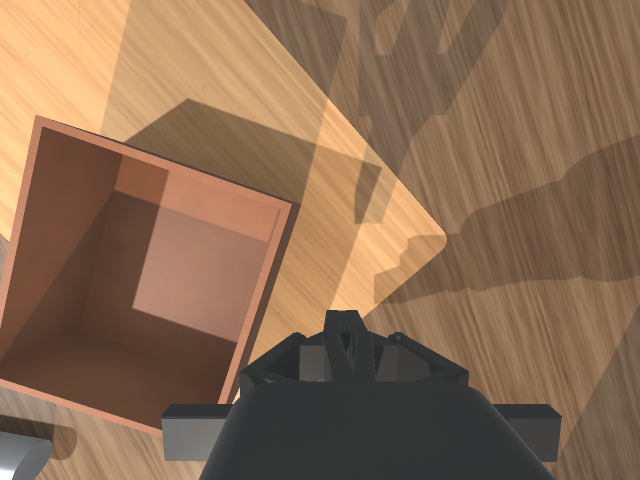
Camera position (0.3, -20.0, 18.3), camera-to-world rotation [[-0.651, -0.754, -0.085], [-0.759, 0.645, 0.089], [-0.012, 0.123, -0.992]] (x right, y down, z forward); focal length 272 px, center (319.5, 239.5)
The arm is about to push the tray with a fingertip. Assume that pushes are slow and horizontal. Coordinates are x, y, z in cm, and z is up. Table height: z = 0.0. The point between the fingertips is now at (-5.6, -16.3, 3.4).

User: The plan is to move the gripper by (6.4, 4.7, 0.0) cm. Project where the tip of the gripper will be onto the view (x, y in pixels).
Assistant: (206, 296)

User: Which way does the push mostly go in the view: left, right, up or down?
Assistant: left

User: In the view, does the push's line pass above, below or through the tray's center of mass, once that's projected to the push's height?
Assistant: Through it

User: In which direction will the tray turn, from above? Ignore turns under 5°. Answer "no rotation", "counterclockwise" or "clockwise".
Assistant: no rotation
